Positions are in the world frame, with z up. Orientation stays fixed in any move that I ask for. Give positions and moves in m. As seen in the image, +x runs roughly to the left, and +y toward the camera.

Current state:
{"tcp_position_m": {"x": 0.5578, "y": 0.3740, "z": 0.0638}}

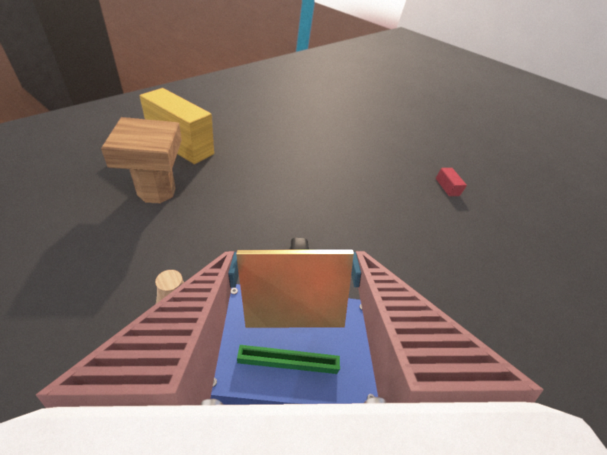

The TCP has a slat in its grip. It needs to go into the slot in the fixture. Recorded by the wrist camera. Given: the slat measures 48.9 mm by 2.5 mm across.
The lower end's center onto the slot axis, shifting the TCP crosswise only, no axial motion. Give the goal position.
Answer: {"x": 0.5570, "y": 0.3817, "z": 0.0638}
